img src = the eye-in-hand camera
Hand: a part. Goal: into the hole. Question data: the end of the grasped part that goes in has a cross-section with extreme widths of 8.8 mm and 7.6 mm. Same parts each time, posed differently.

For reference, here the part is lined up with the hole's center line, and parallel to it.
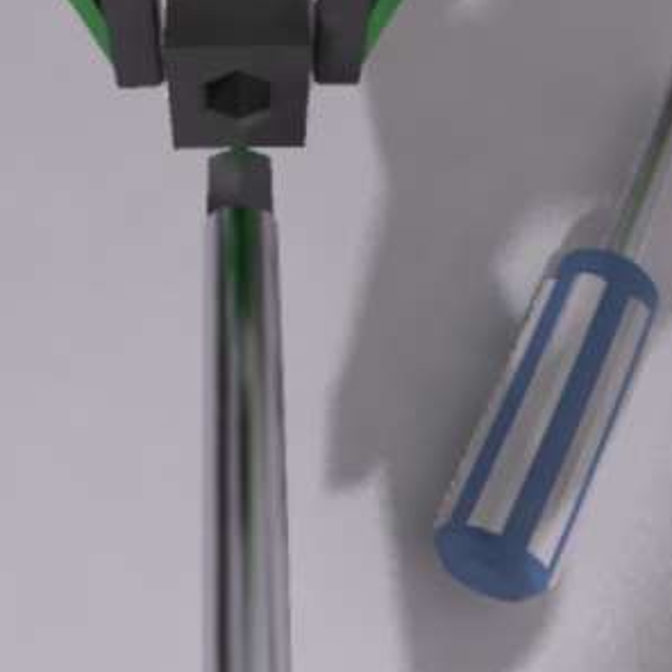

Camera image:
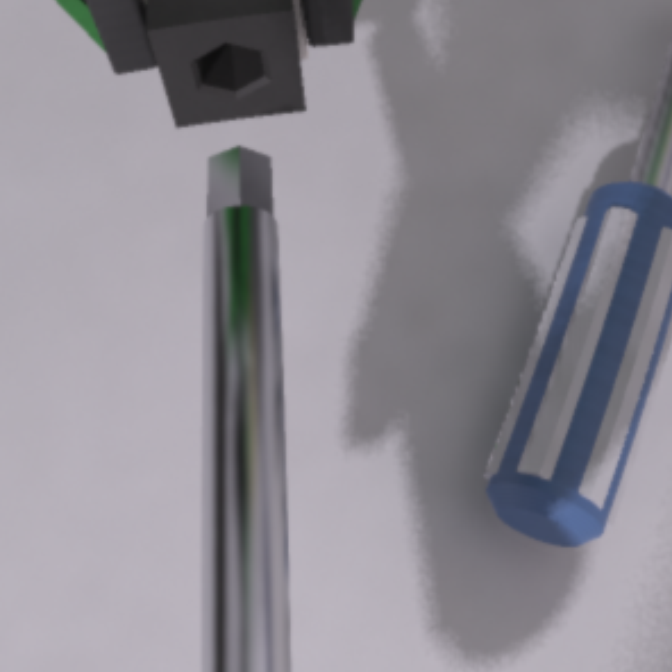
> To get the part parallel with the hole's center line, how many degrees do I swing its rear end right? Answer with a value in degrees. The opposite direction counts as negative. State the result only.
3
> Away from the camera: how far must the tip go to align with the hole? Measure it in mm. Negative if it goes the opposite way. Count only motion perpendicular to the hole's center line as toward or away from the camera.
-1.8
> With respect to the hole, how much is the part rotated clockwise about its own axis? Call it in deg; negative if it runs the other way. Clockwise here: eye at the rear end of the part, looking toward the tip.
7
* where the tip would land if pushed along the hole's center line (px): (231, 81)
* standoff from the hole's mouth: 15.0 mm

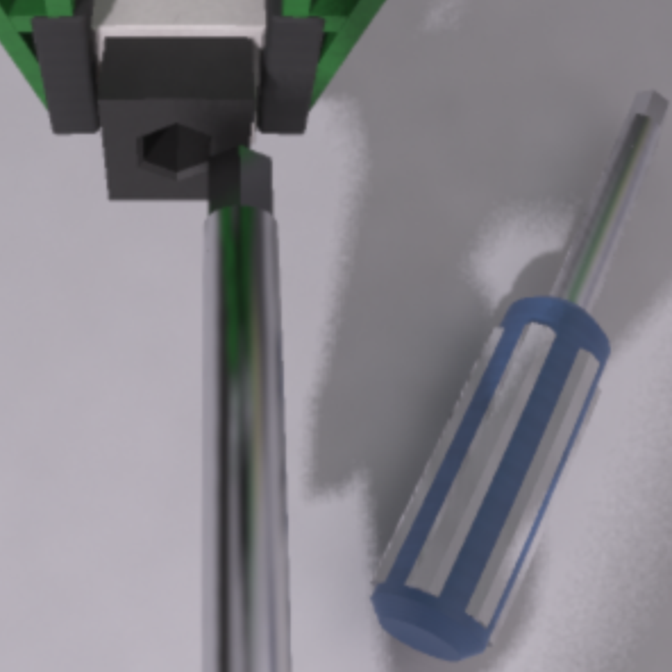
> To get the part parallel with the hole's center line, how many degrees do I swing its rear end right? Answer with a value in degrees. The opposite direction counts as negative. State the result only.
0
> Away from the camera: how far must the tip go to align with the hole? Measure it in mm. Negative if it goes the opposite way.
-0.3
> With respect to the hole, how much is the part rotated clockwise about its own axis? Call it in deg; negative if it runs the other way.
-2
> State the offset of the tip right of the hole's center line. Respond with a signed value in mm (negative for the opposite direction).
7.6
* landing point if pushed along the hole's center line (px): (239, 154)
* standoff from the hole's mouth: 1.8 mm

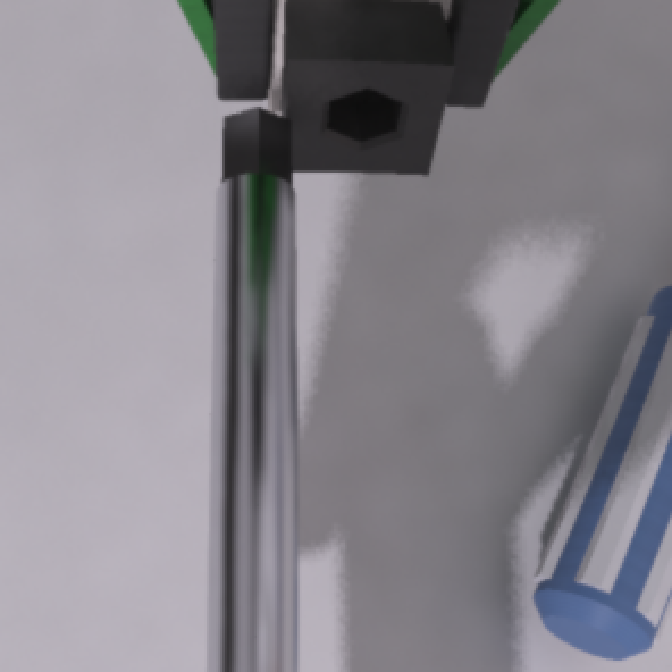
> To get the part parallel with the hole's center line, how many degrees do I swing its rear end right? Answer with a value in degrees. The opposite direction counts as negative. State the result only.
2
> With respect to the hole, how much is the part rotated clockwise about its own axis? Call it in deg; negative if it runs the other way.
4
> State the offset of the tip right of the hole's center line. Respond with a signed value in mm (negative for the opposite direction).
-12.3
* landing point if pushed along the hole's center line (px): (255, 123)
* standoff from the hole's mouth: 0.5 mm
